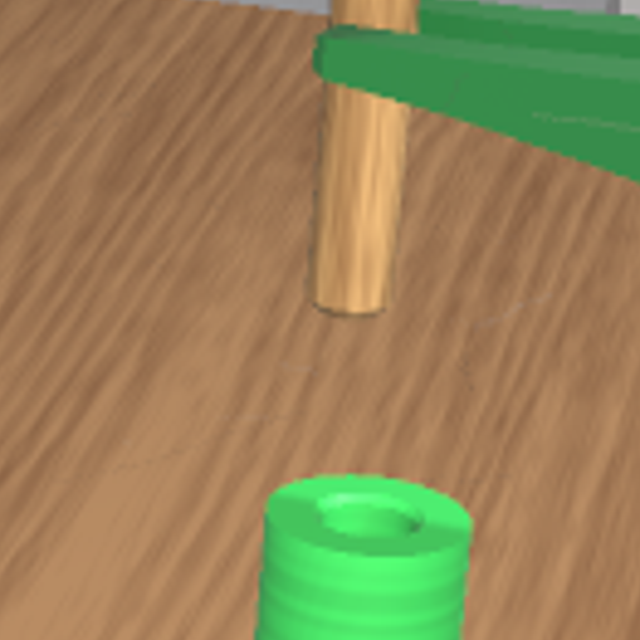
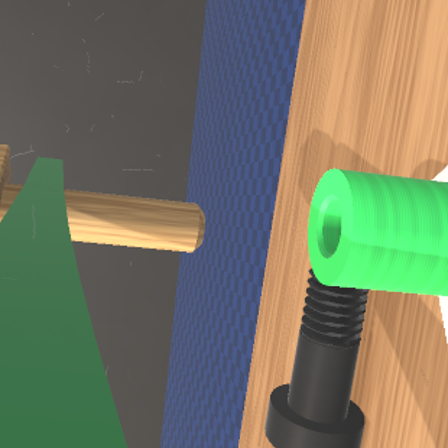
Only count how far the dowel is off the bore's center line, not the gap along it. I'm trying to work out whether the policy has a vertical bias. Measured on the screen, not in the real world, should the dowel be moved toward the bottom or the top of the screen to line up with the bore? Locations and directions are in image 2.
Top
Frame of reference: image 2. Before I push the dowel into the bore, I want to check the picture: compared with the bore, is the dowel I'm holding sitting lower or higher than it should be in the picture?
lower
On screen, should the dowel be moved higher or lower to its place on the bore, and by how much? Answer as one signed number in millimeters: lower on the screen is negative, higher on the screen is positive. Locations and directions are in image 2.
+3.5 mm
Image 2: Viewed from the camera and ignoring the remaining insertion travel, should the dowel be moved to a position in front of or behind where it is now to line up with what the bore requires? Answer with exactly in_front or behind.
in_front
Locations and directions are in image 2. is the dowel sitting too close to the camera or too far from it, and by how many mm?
too far from the camera, 5.1 mm
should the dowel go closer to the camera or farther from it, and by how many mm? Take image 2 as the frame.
closer to the camera, 5.1 mm
